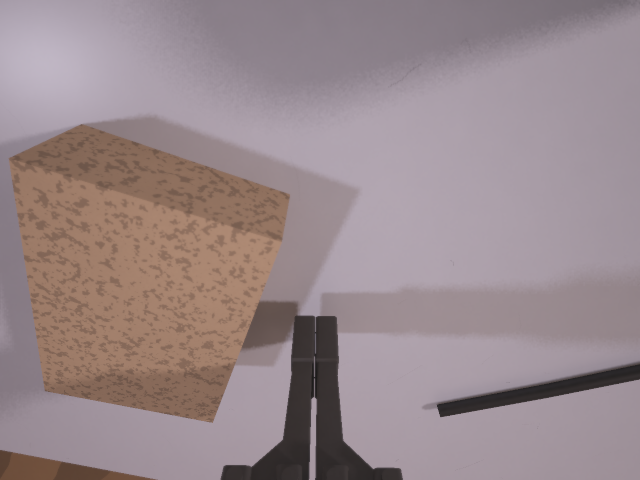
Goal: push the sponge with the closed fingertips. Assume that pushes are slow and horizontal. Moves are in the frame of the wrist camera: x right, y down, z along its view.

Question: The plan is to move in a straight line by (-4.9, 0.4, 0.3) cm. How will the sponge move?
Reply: It slides, and turns clockwise by about 20° (seen from above).
